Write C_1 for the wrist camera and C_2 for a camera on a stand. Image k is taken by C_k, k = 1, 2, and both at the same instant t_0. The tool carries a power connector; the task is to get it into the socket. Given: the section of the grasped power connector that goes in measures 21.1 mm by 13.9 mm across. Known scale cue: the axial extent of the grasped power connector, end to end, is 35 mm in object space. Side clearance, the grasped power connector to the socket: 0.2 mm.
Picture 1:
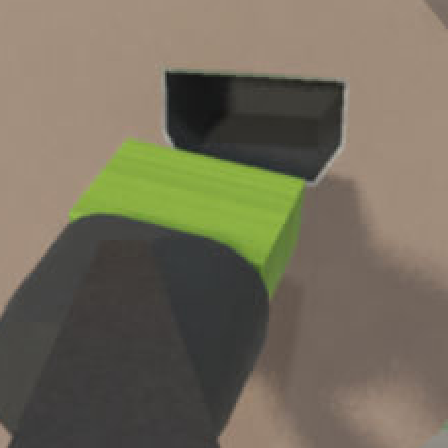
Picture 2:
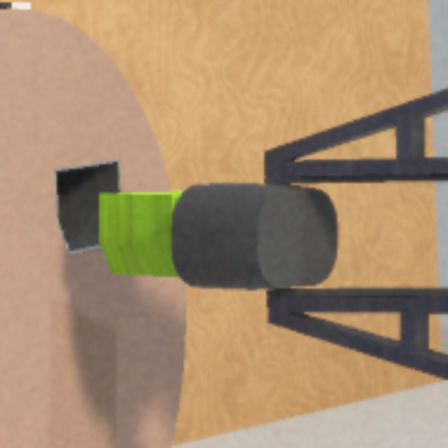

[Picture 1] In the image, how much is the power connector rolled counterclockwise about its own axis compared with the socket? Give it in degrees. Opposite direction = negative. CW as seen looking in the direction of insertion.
-4.2

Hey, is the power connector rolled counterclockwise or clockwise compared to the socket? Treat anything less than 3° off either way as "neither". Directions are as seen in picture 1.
Clockwise

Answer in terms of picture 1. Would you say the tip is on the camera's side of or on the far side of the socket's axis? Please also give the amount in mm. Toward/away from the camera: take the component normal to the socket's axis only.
Far side, 5 mm

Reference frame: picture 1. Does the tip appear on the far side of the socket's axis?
Yes

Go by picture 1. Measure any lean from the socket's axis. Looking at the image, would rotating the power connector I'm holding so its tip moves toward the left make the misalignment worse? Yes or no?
No

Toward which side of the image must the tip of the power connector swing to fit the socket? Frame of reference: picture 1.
Left
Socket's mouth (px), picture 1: (253,128)
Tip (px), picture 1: (212,208)
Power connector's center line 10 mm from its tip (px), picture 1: (182,256)
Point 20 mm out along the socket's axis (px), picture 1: (234,220)
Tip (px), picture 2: (139,232)
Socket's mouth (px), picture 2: (89,206)
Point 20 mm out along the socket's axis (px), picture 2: (190,206)
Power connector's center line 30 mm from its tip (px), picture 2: (277,237)
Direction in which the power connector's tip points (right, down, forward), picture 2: [-0.83, -0.03, 0.55]
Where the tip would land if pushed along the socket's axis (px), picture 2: (80,232)
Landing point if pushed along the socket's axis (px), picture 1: (224,156)

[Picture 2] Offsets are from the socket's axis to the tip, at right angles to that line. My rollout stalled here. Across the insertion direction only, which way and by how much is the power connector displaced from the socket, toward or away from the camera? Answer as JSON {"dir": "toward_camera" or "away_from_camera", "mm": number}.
{"dir": "toward_camera", "mm": 3}

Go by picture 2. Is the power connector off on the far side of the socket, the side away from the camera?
No
